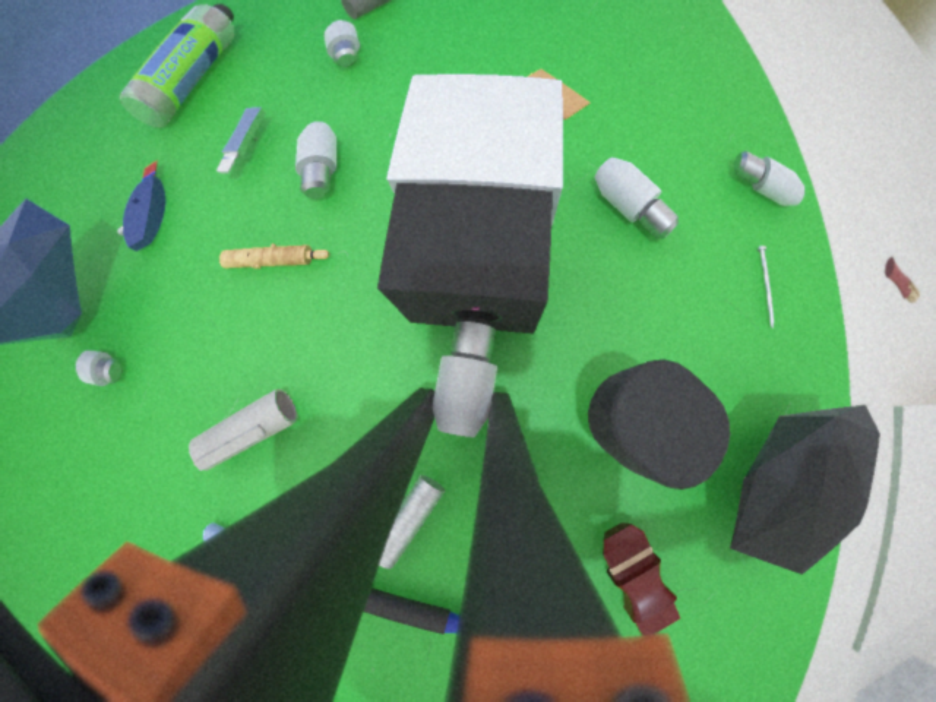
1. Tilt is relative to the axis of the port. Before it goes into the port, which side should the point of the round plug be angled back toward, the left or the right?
It should be angled back toward the left.
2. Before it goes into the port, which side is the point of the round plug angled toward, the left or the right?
It's angled toward the right.
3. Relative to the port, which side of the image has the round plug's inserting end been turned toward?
Right
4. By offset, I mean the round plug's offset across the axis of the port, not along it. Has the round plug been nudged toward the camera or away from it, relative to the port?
Away from it
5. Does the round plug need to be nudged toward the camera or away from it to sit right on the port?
Toward it
